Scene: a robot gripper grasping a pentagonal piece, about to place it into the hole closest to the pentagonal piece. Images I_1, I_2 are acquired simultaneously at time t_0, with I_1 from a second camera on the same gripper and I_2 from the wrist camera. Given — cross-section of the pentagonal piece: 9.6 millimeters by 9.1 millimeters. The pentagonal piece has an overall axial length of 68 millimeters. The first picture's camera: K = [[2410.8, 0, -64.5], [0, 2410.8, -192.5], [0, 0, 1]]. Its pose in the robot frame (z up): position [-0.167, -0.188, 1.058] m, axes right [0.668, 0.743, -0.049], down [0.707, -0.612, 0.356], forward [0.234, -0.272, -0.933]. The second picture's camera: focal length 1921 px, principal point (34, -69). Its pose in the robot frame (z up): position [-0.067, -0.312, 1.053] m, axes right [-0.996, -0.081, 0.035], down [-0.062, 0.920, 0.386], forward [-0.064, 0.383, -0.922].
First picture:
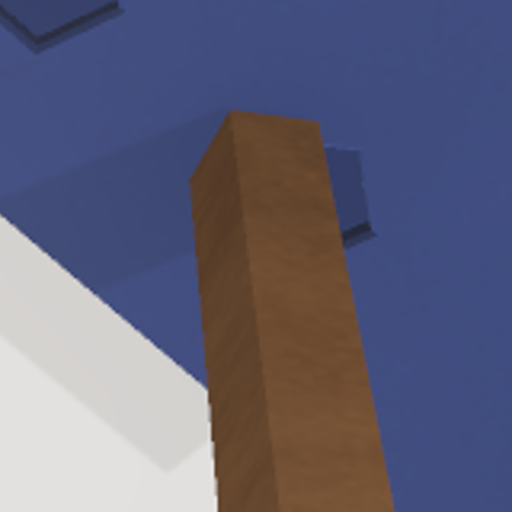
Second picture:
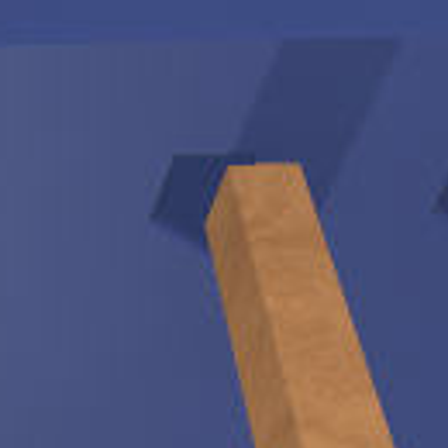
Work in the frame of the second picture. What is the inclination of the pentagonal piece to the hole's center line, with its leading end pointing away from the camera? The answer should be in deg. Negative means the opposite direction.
0.4
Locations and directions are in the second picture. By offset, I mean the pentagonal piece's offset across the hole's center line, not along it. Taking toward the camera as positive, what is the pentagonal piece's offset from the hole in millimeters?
-1.2 mm
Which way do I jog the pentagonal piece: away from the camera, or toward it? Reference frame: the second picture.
toward
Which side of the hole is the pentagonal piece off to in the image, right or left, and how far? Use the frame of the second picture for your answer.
Right, 3.9 mm
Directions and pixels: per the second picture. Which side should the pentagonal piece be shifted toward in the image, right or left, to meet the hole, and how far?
Left, 3.9 mm
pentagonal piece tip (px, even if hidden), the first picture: (263, 165)
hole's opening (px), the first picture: (303, 202)
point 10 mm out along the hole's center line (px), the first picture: (318, 282)
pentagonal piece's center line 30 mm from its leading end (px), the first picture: (302, 433)
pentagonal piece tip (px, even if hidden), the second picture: (261, 204)
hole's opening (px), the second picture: (213, 202)
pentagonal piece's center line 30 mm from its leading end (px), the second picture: (323, 423)
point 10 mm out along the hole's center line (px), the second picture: (228, 267)
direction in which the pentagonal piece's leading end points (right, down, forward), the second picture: [-0.04, -0.38, 0.92]
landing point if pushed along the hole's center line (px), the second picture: (261, 202)
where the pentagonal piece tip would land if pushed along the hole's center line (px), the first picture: (263, 164)
